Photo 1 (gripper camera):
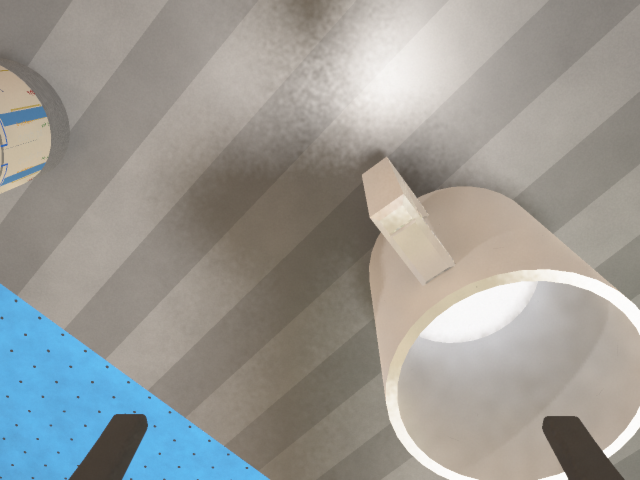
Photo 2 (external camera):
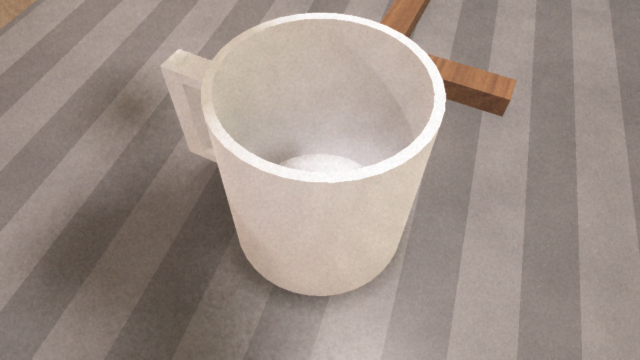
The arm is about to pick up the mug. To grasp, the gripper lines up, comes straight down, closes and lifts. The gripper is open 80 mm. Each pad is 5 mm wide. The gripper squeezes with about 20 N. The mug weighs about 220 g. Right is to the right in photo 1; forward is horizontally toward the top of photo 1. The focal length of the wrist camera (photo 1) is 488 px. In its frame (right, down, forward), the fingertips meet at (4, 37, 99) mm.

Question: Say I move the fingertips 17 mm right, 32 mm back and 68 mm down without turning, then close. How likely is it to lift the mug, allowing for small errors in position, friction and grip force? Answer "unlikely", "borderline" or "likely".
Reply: likely

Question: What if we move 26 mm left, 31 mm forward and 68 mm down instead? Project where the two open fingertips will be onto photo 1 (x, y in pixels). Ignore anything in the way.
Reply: (132, 187) and (388, 184)

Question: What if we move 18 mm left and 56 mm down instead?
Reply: (156, 293) and (413, 291)

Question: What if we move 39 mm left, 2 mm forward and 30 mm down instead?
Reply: (44, 329) and (346, 328)

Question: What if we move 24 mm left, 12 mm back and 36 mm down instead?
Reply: (115, 364) and (398, 364)

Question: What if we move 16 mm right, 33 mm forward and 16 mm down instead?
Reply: (231, 241) and (619, 238)

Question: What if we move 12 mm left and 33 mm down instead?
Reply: (147, 332) and (446, 331)
